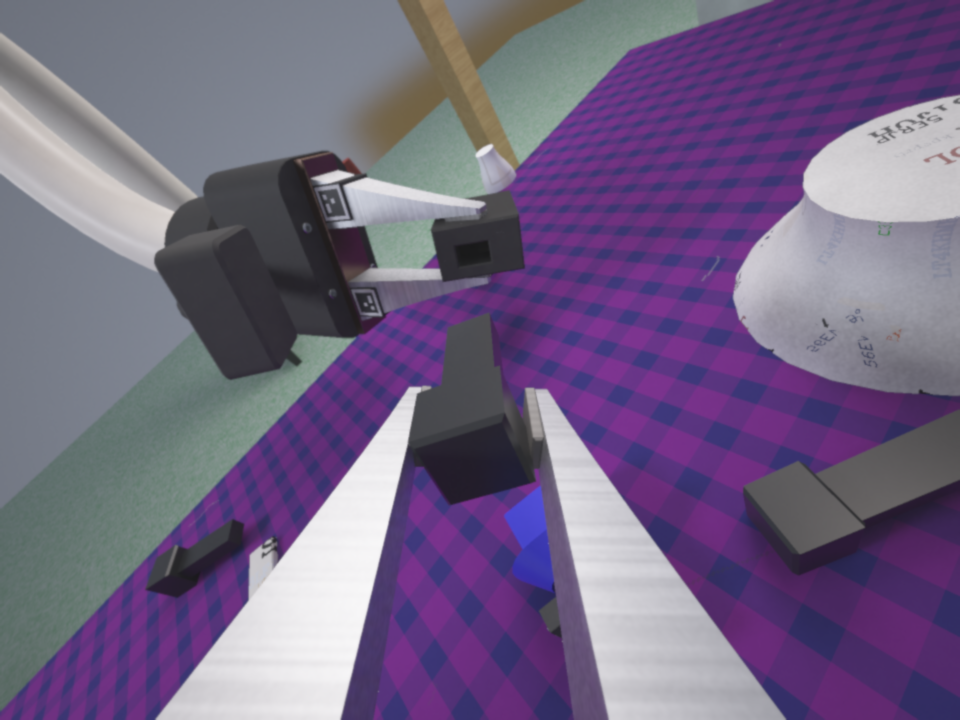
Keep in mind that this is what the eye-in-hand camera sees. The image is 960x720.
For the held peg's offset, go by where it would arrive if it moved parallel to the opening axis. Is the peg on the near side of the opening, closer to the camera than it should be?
No

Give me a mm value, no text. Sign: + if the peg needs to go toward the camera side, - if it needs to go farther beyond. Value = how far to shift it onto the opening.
2.7

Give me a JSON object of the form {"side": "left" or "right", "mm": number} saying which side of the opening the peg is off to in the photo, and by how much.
{"side": "right", "mm": 0.7}

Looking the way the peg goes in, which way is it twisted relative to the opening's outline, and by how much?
Counterclockwise, 11°

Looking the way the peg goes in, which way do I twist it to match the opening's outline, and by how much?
Clockwise, 11°

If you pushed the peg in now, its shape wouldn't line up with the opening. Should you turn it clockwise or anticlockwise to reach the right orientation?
Turn it clockwise.

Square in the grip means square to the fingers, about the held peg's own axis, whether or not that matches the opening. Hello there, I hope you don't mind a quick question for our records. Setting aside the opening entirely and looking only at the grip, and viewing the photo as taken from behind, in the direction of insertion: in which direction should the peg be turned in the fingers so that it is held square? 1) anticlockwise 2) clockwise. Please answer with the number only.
2
